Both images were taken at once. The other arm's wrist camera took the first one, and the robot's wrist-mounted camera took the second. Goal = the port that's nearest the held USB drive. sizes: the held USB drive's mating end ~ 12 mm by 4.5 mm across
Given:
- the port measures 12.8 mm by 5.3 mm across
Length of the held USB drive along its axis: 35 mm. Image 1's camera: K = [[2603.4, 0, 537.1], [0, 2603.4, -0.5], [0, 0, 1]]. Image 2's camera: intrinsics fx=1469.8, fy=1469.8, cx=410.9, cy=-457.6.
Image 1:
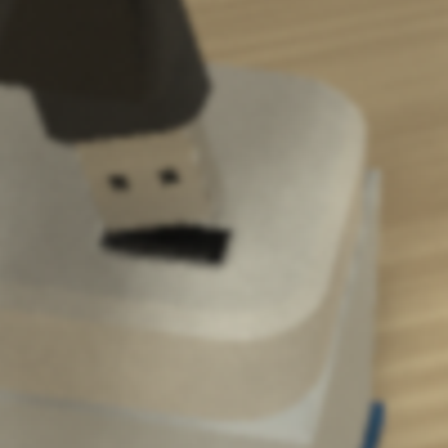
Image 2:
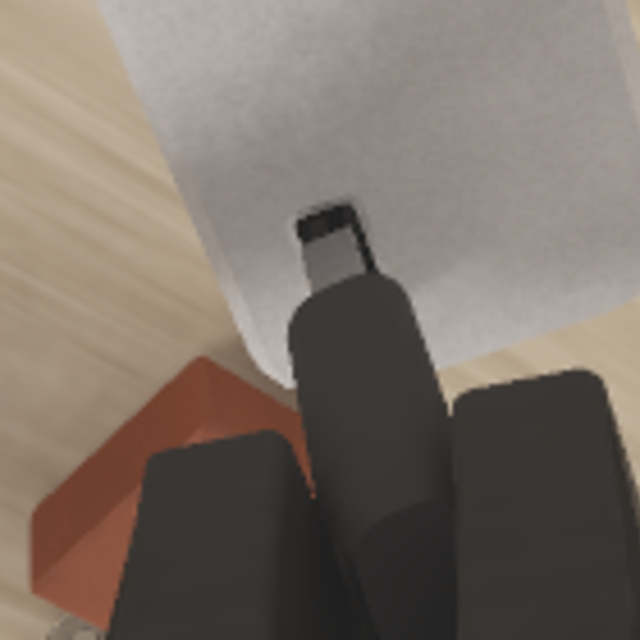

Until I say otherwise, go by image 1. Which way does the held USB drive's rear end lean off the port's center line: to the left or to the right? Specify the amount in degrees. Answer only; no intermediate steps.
16° left
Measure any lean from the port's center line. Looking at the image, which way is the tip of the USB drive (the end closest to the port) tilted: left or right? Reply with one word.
right
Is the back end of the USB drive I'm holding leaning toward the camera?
No.
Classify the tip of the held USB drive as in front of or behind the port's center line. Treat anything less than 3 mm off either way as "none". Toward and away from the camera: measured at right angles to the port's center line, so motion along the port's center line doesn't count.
none
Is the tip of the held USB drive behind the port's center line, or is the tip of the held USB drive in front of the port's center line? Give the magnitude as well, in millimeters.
0 mm
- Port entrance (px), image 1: (165,238)
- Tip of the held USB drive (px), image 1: (166,213)
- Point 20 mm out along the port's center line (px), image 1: (162,89)
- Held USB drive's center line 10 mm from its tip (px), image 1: (136,130)
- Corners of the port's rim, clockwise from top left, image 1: (110,212), (233,229), (222,265), (97,248)
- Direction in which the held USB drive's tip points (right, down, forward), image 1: [0.22, 0.85, 0.48]
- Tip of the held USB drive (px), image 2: (347,301)
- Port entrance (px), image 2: (343,265)
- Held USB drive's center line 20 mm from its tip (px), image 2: (387,445)
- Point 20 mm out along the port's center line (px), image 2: (372,482)
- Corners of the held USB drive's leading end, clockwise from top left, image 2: (298,245), (350,223), (396,356), (345,379)
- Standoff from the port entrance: 4 mm
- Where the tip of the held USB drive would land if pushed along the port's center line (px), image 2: (343,266)
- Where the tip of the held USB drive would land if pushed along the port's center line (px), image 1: (167,239)
